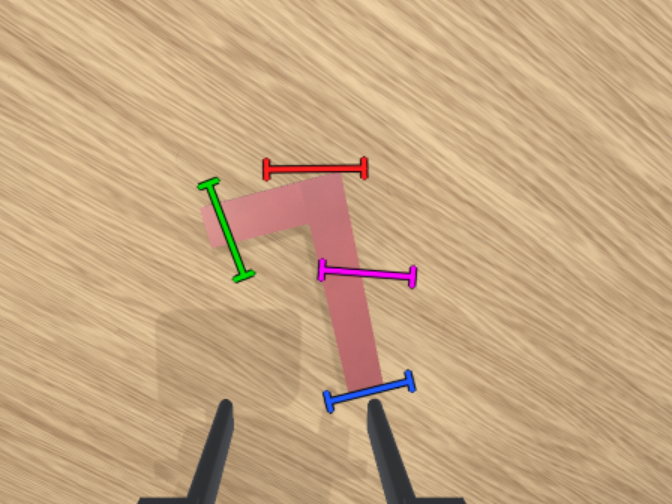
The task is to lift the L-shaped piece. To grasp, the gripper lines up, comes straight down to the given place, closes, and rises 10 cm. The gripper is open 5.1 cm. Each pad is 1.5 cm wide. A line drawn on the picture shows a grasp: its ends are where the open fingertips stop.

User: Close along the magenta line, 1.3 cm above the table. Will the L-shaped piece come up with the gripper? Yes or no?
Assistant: No
